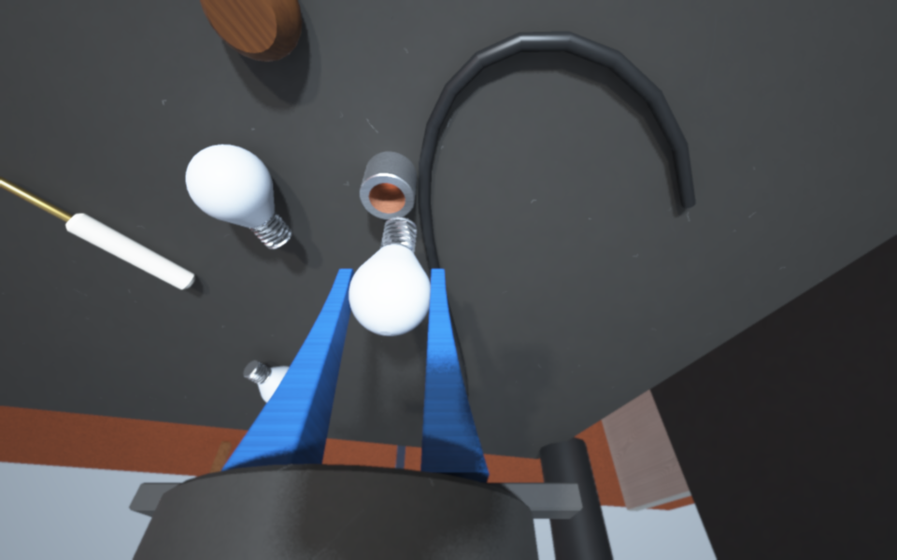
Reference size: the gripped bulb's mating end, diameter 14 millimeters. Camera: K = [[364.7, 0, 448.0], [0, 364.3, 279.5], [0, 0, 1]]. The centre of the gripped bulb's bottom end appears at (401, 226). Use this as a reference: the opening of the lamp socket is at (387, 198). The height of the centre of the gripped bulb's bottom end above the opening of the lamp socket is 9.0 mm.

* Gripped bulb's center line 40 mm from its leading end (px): (388, 313)
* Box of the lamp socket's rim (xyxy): [368, 182, 405, 213]
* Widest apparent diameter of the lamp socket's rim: 37 px
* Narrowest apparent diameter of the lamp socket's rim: 29 px
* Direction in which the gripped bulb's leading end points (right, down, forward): [0.06, -0.89, 0.46]
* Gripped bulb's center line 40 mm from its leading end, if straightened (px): (391, 299)
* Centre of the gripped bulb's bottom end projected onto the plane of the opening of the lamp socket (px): (402, 213)
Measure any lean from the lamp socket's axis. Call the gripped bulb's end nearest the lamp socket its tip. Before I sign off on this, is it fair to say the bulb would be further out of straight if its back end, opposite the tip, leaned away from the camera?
Yes
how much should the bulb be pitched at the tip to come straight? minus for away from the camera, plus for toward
-15°
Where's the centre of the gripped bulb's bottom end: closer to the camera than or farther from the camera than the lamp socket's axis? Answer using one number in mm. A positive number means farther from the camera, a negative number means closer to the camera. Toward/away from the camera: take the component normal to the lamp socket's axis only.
+6.1
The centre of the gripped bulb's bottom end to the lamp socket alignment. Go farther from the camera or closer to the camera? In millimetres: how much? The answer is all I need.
Closer, 6.1 mm
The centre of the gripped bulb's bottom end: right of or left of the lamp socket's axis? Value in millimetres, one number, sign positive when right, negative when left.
+7.6
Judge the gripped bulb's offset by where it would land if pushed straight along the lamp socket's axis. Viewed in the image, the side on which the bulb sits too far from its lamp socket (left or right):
Right
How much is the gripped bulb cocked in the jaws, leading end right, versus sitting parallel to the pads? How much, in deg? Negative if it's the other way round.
+3
